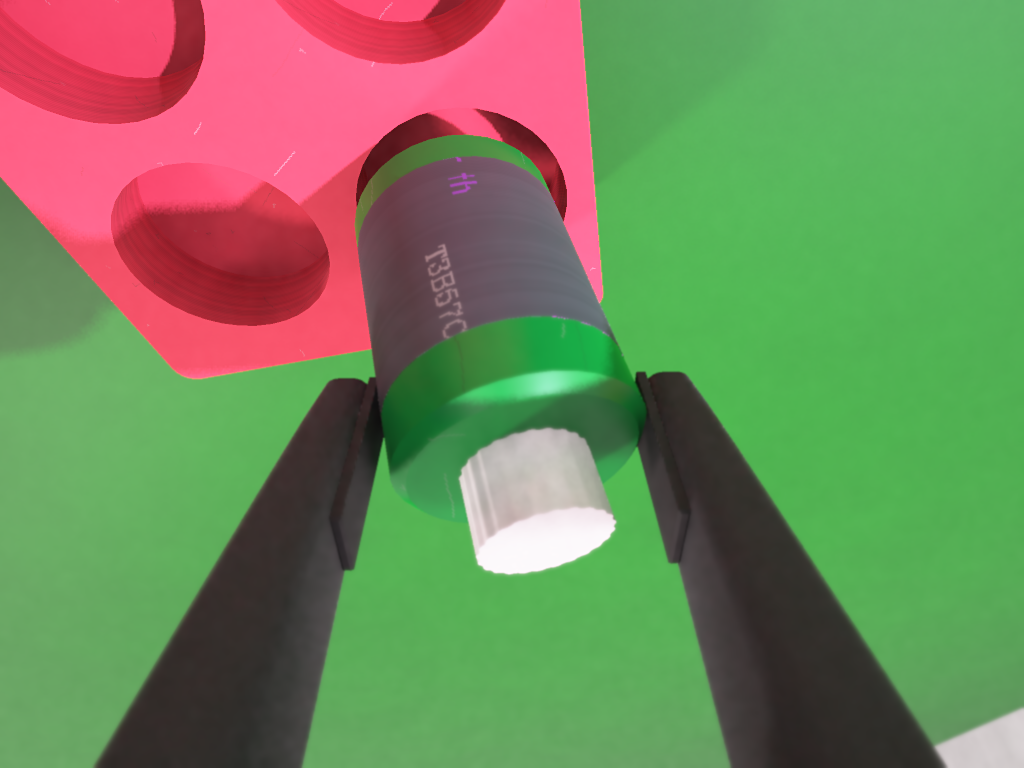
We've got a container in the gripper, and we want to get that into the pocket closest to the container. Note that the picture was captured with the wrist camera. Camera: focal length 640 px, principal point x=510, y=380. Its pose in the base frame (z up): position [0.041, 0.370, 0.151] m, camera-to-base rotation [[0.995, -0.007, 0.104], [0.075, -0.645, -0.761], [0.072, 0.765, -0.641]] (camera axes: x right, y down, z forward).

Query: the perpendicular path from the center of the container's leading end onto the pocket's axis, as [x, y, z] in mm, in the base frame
[2.0, 0.1, 0.0]
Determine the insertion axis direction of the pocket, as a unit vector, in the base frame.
[0.00, 0.00, -1.00]
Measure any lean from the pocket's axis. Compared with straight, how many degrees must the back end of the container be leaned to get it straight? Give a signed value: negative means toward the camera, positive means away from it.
-2°
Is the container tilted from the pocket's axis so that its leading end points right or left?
left
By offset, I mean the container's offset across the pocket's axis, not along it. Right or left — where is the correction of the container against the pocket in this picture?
Right
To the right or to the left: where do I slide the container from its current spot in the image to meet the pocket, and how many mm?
To the right, 2.0 mm
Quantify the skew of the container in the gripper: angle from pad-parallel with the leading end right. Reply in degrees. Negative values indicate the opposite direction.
-12
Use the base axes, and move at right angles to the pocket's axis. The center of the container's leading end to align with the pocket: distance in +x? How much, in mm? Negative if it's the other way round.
2.0
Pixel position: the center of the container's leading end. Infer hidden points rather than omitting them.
x=453, y=218
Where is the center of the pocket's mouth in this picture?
x=463, y=209
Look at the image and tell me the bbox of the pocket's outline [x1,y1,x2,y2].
[356, 108, 567, 287]
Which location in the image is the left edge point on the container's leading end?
x=365, y=229
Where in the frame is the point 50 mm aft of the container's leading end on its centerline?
x=512, y=424
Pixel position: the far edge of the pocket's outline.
x=465, y=287
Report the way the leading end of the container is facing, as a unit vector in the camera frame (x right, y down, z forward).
[-0.23, -0.77, 0.59]
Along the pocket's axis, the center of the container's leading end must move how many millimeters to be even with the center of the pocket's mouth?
3.1 mm
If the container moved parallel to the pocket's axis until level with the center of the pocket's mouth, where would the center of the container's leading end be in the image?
x=453, y=209
